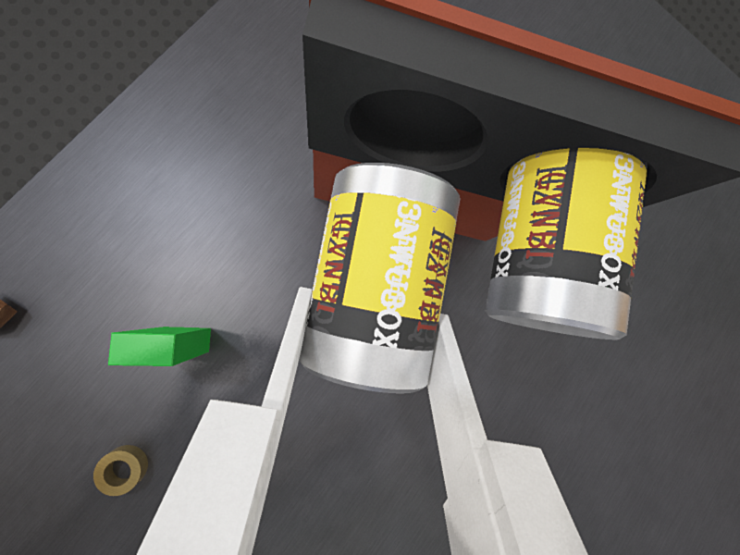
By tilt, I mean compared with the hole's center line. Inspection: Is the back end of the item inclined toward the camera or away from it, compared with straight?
The back end is inclined 3° away from the camera.

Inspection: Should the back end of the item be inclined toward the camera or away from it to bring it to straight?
The back end should be inclined 3° toward the camera.

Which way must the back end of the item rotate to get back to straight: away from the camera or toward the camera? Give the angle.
Toward the camera, 3°

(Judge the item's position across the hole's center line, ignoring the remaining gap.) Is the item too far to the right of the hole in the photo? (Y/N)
N

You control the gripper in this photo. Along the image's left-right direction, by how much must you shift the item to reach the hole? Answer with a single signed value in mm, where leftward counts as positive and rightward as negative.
-2.4 mm

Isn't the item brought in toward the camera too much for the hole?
No

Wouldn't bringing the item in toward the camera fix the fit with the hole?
Yes

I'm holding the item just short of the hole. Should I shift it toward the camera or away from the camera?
I should shift it toward the camera.
